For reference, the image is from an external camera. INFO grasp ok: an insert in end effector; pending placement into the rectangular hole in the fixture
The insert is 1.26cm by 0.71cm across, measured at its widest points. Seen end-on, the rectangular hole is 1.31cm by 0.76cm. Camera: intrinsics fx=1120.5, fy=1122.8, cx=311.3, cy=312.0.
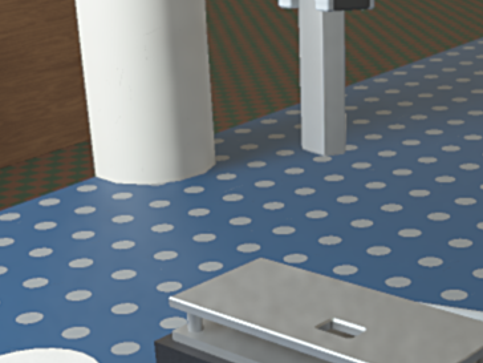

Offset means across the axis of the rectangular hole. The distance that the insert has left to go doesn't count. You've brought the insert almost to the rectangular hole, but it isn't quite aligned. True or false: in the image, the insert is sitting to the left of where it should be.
True
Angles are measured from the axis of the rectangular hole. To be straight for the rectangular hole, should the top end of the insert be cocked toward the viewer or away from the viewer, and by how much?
Toward the viewer, 5°
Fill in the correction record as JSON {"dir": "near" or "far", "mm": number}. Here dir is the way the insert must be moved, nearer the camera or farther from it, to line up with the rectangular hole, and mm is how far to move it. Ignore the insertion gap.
{"dir": "far", "mm": 2.3}
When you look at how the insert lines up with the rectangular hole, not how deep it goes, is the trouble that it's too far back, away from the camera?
No
